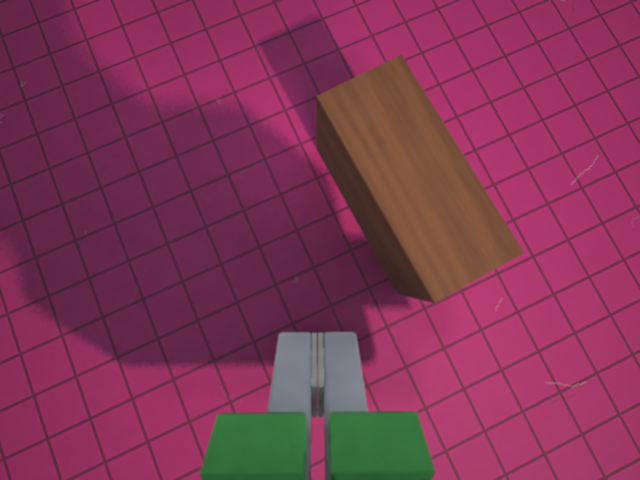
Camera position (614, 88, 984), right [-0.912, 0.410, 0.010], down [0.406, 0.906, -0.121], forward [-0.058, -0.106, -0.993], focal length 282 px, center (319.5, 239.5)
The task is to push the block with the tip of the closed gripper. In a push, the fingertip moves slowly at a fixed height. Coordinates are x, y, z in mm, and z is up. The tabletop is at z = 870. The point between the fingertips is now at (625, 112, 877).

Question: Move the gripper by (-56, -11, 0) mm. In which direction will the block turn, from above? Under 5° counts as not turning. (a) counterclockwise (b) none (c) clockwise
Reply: a

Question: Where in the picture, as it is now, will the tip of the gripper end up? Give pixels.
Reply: (439, 259)

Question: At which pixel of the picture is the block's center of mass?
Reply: (399, 190)

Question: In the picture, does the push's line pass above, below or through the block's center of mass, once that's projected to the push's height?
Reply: Below it
